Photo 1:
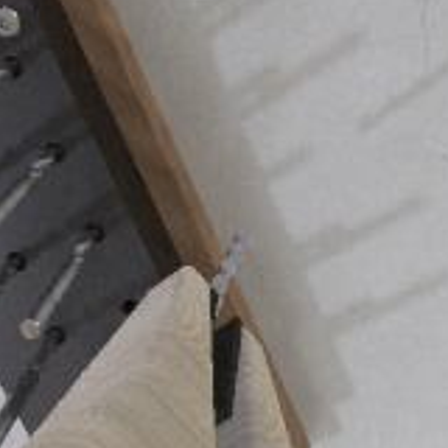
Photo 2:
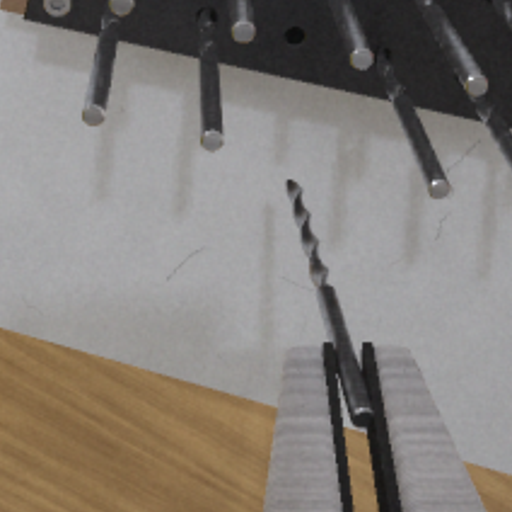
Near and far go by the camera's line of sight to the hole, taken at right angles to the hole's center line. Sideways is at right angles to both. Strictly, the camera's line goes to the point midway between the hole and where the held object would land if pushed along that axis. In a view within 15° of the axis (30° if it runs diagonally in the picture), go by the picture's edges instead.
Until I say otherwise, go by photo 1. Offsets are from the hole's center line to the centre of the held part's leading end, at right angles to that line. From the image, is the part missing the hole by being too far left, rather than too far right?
No
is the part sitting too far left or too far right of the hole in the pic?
too far right
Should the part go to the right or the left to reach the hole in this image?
The left
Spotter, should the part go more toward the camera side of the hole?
No
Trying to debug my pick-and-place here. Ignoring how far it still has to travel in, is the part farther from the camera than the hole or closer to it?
Closer
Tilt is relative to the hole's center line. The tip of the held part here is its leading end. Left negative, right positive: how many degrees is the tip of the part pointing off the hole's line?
3.7°
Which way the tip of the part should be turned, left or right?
It should be turned to the left.
